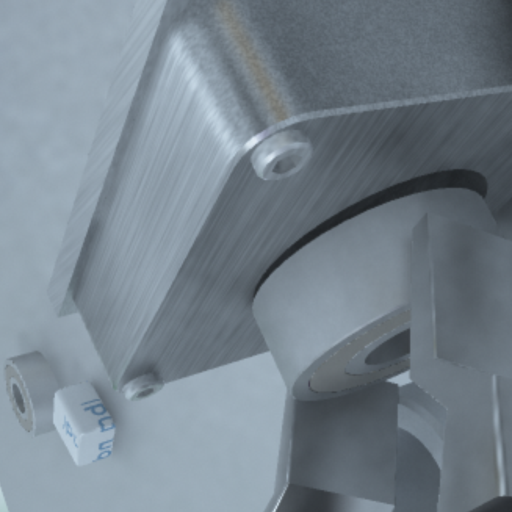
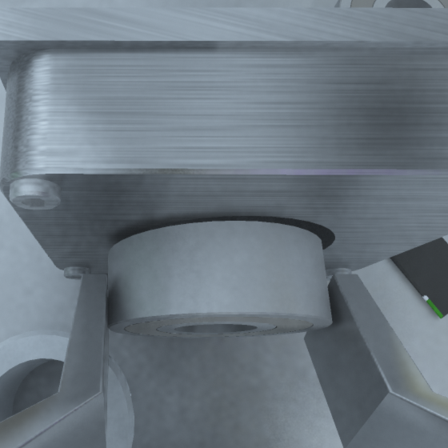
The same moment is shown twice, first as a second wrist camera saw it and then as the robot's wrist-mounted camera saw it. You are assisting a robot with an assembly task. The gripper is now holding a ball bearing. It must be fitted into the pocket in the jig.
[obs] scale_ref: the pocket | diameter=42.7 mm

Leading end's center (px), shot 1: [370, 262]
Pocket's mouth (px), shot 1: [372, 247]
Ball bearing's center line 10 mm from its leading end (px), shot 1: [396, 314]
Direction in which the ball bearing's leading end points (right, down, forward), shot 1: [-0.42, -0.88, 0.23]
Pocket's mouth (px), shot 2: [221, 248]
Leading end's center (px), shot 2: [210, 255]
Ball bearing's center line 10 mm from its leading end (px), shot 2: [213, 303]
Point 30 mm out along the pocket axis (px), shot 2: [229, 401]
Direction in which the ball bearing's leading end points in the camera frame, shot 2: [0.00, -0.96, 0.29]
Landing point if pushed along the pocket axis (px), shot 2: [210, 248]
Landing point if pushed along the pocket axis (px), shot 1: [366, 255]
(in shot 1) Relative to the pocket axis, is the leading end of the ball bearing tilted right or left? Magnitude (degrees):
Right, 1°
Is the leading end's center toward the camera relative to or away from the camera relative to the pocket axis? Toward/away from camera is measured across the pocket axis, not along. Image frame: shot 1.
Away
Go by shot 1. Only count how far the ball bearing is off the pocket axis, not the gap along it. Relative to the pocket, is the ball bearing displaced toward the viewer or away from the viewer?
Away from the viewer
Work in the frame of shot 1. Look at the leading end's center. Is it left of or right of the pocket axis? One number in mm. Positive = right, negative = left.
-1.5
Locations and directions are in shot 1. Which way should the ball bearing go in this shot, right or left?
It should go right.
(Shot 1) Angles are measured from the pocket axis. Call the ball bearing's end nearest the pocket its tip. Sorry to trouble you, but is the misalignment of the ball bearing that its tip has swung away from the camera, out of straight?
Yes
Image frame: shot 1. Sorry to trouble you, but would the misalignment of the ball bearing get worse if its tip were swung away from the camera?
Yes
